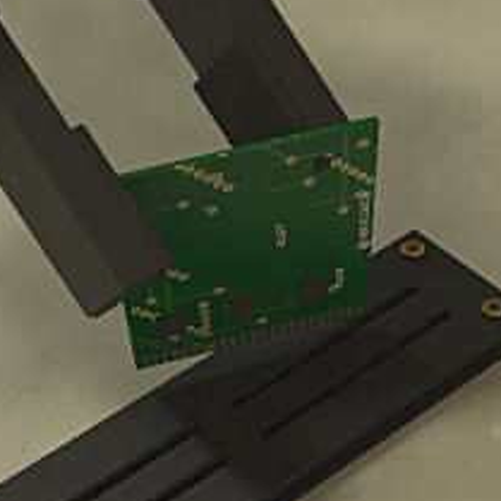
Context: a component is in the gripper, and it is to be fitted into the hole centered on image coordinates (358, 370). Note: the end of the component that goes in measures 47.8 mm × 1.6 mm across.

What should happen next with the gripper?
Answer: Tilt the component's top 3° left and 8° away from the camera, pivoting on its leading end. Twist it 22° counterclockwise, as seen from its top. Shift the component 20 mm right and 8 mm towards the camera. Then push it straight in.

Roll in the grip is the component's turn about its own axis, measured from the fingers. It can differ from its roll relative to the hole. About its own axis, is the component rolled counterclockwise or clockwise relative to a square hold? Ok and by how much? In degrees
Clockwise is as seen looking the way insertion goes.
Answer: 26° clockwise
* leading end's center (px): (252, 339)
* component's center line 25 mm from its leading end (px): (247, 259)
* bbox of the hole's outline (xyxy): [257, 308, 452, 437]
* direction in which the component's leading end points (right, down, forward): [0.05, 0.60, 0.80]
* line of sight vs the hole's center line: 42°
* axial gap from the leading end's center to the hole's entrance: 3 mm
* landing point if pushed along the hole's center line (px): (253, 349)
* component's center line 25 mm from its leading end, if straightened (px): (238, 246)
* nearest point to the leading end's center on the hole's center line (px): (357, 359)
